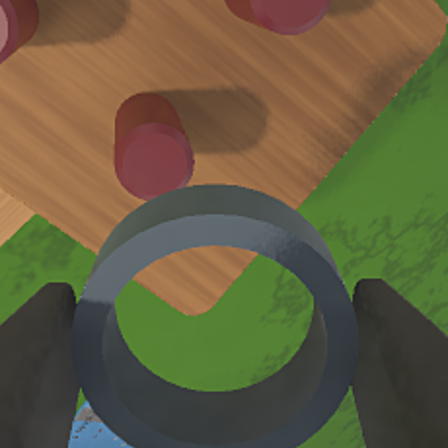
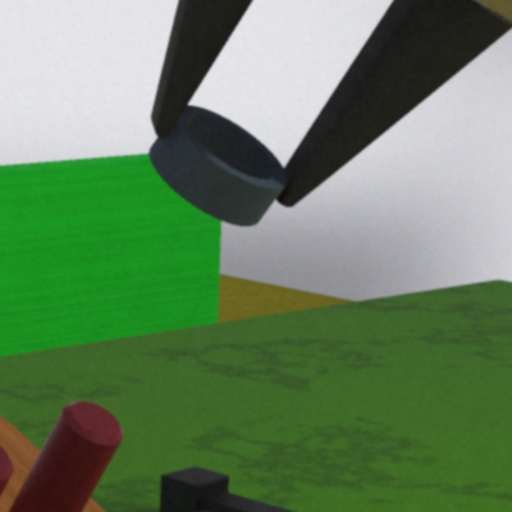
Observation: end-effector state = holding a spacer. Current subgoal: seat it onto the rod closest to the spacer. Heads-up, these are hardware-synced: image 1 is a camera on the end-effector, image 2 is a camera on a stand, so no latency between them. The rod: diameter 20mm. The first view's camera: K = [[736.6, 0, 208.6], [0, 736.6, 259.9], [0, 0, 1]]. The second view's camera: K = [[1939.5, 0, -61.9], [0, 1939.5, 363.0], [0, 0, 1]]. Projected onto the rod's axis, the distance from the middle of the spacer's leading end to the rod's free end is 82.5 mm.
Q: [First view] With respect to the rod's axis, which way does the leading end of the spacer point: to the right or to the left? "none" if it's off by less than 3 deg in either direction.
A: right

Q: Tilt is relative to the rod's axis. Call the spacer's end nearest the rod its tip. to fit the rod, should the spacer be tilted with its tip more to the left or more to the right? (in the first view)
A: left

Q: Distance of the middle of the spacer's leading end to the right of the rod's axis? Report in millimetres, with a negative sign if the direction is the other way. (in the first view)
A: +4.6

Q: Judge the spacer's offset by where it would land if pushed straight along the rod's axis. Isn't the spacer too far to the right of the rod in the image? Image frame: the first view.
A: Yes
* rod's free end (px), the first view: (154, 164)
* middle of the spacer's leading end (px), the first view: (214, 305)
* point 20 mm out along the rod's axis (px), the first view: (159, 187)
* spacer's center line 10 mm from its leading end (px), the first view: (214, 338)
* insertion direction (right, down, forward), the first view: [-0.12, -0.37, 0.92]
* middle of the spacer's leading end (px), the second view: (204, 184)
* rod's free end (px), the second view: (95, 418)
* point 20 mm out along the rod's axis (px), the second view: (124, 366)
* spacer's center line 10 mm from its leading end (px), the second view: (224, 156)
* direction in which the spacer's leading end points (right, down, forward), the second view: [-0.48, 0.73, 0.49]
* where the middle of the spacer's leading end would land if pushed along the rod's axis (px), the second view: (81, 412)
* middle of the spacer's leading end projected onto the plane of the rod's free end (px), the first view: (173, 164)
